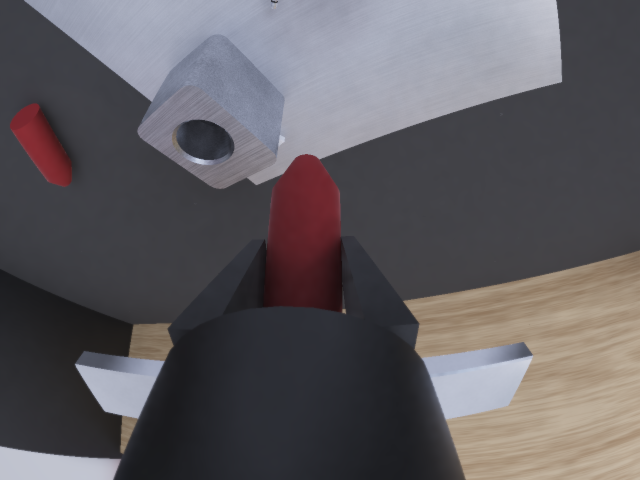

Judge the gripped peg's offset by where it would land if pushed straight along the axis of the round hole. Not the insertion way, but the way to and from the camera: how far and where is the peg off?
20.7 mm too close to the camera
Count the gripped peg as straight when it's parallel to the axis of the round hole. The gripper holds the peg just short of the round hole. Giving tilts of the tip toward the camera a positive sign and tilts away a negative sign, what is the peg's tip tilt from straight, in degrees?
+3°
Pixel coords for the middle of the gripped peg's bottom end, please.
[306, 162]
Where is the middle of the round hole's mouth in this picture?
[202, 143]
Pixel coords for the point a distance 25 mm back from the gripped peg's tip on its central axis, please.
[305, 208]
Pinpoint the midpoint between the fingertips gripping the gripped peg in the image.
[303, 254]
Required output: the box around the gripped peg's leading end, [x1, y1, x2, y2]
[293, 154, 320, 171]
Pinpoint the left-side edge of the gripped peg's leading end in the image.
[293, 160]
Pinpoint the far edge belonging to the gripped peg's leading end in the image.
[303, 170]
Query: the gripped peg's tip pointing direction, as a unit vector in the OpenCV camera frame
[0.00, -0.91, 0.42]
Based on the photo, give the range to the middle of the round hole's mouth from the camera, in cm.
18.2 cm
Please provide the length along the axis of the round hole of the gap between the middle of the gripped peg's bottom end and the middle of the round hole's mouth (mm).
19.0 mm
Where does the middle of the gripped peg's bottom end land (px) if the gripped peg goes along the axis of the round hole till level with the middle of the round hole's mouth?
[308, 135]
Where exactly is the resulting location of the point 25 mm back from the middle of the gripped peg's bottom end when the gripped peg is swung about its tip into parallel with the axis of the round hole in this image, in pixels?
[304, 206]
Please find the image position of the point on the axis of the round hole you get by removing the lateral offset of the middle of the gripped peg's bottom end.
[194, 170]
